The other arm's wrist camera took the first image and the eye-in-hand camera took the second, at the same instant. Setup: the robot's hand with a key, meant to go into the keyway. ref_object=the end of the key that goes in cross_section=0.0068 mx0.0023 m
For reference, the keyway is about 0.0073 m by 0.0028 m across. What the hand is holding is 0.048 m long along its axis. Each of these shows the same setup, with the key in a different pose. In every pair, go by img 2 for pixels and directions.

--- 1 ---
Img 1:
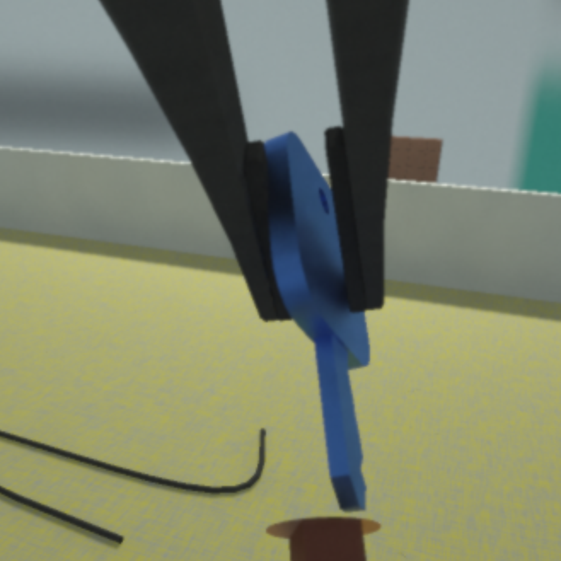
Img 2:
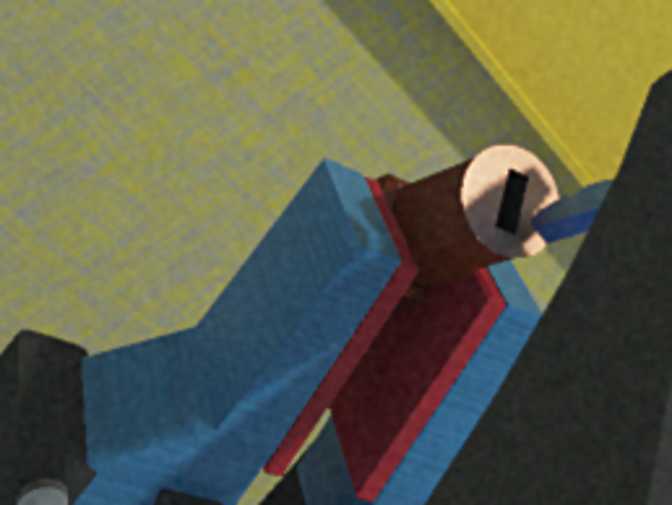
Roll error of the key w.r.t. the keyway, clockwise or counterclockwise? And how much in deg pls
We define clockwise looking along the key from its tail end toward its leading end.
Clockwise, 30°
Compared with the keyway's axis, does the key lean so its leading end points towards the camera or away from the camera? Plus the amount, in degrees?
Away, 1°
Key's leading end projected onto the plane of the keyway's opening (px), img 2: [532, 225]

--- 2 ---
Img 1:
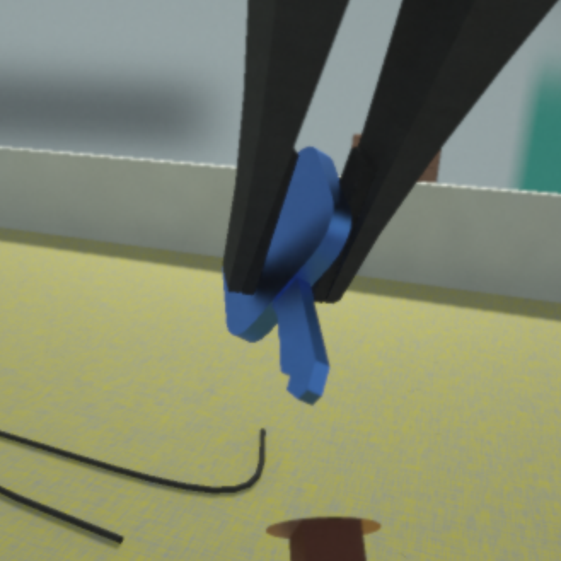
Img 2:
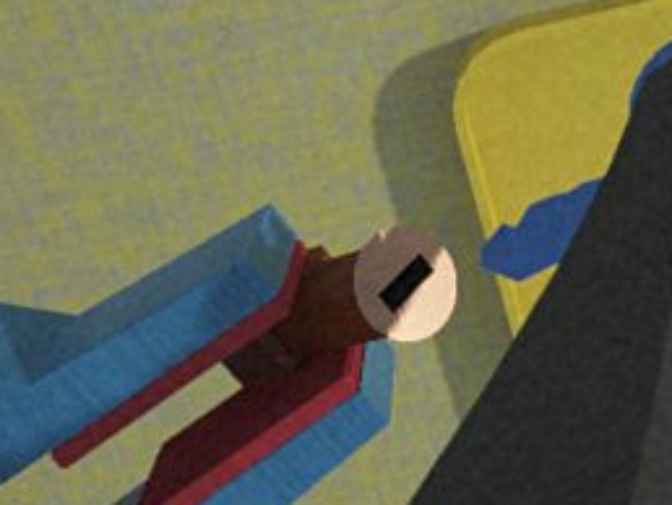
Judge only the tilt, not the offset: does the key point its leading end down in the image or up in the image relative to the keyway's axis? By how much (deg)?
Down, 10°
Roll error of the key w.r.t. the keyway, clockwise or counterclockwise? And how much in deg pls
Counterclockwise, 31°
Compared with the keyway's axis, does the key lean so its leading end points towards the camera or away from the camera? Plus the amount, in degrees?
Towards, 19°
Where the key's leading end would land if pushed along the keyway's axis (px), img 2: [406, 283]

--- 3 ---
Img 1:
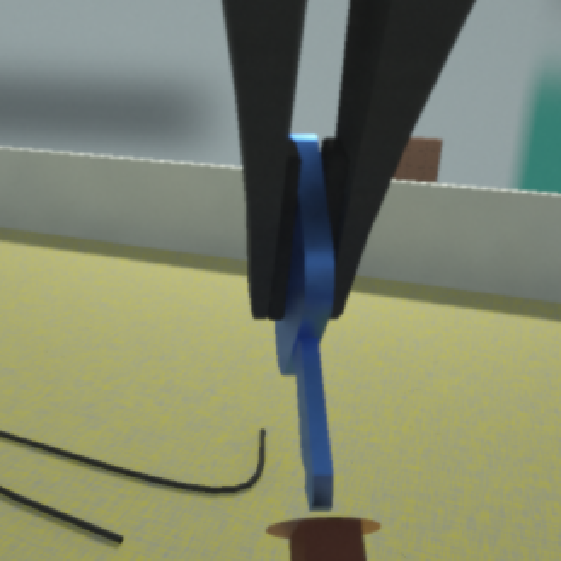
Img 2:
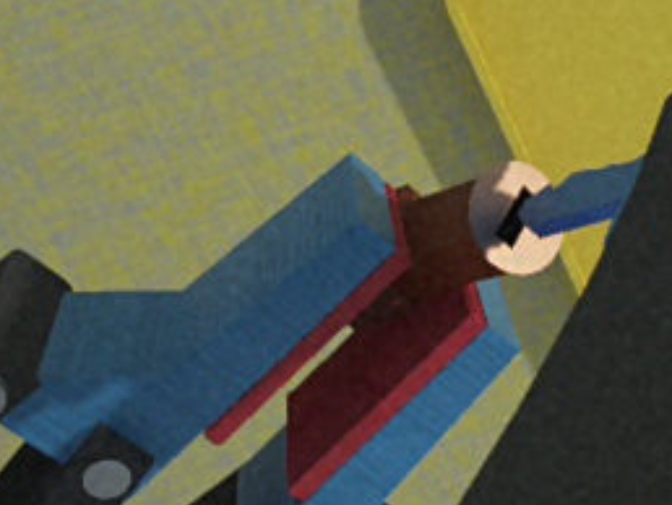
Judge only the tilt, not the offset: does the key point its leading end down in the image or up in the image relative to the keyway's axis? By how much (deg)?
0°
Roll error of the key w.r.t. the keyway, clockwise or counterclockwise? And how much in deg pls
0°
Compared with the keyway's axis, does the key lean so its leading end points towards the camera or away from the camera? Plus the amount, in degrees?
0°
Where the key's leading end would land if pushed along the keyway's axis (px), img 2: [517, 217]

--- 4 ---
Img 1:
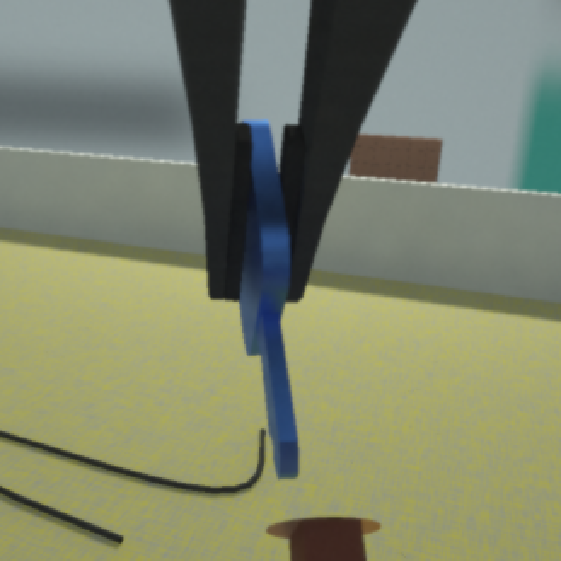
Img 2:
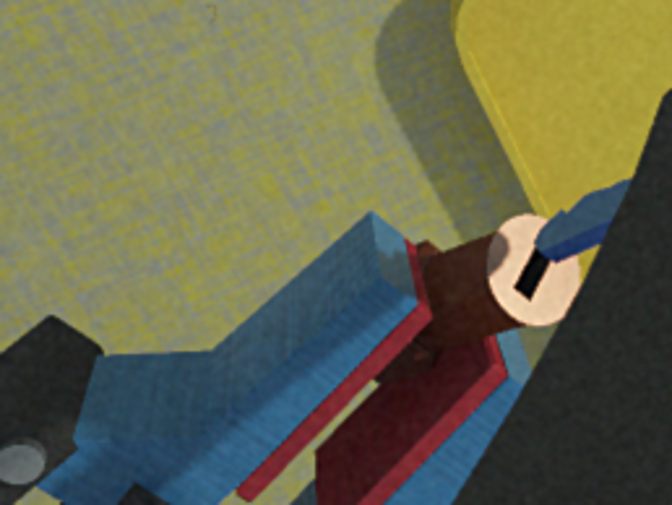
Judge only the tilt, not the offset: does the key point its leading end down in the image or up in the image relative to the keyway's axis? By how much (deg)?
Down, 4°
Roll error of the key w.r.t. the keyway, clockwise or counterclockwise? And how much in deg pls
0°
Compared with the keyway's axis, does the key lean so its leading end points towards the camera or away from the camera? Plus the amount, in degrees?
0°
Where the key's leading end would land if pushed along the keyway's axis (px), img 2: [513, 252]
